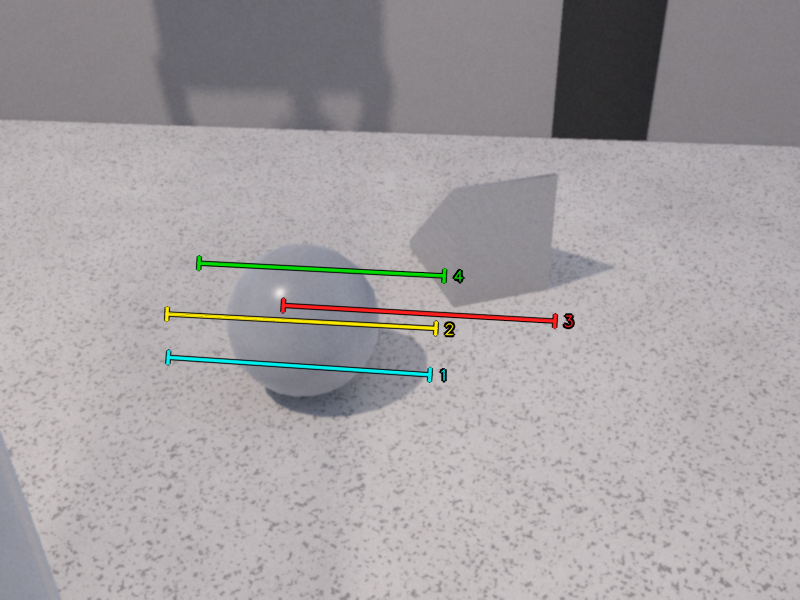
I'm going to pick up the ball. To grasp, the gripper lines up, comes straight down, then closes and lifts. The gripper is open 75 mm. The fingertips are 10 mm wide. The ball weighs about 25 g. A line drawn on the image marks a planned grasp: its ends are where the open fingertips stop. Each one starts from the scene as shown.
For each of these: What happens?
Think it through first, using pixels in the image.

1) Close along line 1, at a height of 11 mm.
Open fingertips: (168, 357) and (429, 374)
Way in: clear.
The fingers overlap it by 31 mm from their tips.
Width at the pads: 41 mm
Once gripped, the pads press on it about 10° from head-on.
Weight: about 25 g
Center of mass: (303, 319), 9 mm horizontally from the middle of where it's gripped
The pads can hold that.
Answer: It's held firmly, and lifts cleanly.

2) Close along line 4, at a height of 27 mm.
Open fingertips: (199, 263) and (444, 275)
Way in: clear.
The fingers overlap it by 10 mm from their tips.
They meet a corner or a slope.
That's too steep for friction to hold.
Answer: It slips out as the fingers close.

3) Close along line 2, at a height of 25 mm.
Open fingertips: (166, 313) and (435, 328)
Way in: clear.
The fingers overlap it by 18 mm from their tips.
Width at the pads: 40 mm
Once gripped, the pads press on it about 15° from head-on.
Weight: about 25 g
Center of mass: (303, 319), 7 mm horizontally from the middle of where it's gripped
The pads can hold that.
Answer: It's held firmly, and lifts cleanly.
